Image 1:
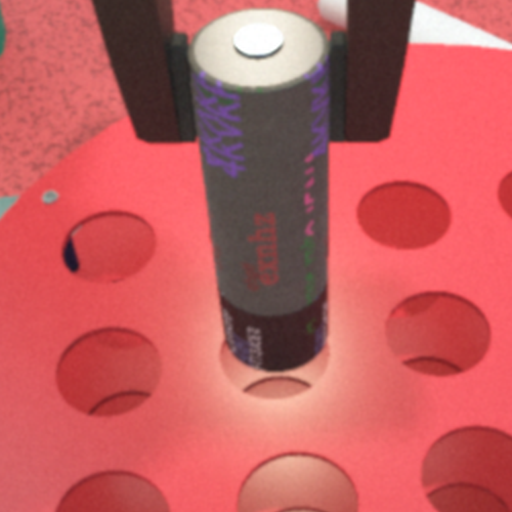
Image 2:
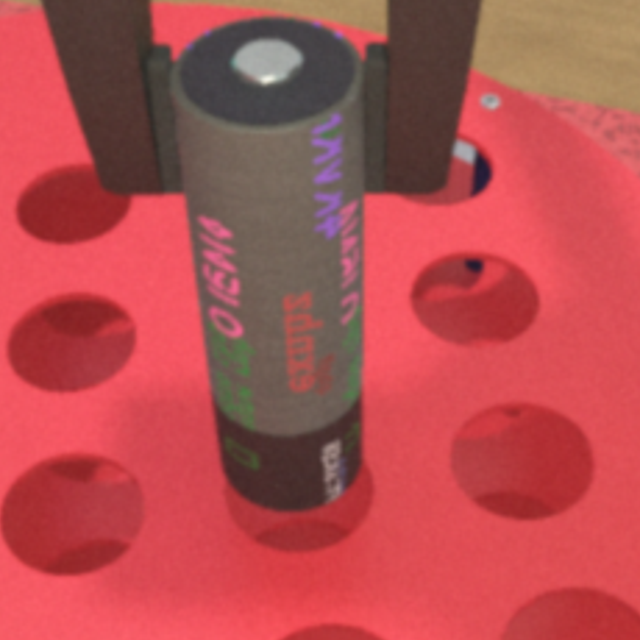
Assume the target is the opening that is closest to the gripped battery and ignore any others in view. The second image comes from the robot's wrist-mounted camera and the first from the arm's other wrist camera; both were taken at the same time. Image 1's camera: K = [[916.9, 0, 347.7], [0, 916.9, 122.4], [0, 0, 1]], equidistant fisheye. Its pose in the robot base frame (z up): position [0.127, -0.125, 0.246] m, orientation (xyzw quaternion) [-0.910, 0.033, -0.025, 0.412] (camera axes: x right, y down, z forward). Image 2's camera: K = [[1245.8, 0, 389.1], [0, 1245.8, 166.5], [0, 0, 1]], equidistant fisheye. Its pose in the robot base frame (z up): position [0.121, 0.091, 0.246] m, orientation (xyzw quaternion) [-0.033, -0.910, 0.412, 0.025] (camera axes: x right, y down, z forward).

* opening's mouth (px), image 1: (274, 353)
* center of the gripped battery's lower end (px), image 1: (276, 330)
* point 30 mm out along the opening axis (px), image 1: (267, 260)
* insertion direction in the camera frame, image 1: [-0.02, 0.75, 0.66]
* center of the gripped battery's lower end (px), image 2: (291, 454)
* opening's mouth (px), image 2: (299, 489)
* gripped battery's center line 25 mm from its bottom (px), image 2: (284, 343)
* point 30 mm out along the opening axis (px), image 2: (290, 363)
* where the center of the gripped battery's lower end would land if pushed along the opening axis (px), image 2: (294, 487)
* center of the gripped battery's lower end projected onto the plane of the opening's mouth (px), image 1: (278, 354)
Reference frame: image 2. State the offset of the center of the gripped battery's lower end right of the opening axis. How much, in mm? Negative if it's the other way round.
-0.7
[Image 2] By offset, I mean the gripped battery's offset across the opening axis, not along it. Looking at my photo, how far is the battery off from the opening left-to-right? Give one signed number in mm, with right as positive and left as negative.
-0.7 mm
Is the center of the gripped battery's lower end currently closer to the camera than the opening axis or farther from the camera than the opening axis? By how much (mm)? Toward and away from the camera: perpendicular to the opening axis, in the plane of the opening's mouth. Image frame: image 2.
0.4 mm farther
